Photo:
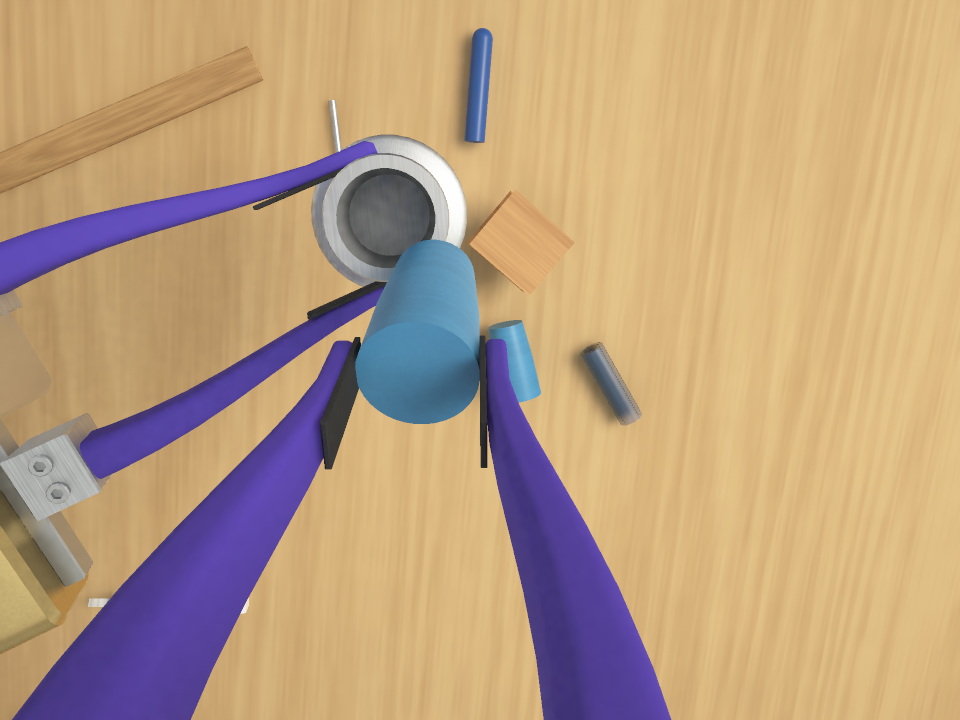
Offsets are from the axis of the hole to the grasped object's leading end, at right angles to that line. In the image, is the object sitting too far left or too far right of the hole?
Right
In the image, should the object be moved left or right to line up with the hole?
Left
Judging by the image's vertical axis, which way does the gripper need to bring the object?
Up
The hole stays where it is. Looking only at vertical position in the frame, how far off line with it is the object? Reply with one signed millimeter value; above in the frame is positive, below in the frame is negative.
-13 mm
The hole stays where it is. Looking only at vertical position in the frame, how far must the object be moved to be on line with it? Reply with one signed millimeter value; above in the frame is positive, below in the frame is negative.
+13 mm
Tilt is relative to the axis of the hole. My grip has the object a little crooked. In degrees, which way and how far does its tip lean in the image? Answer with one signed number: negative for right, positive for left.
-7°
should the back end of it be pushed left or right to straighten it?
right
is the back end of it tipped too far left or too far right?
left
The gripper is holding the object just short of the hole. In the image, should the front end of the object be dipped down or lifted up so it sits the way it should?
down
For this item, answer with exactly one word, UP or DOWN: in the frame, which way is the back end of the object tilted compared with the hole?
DOWN
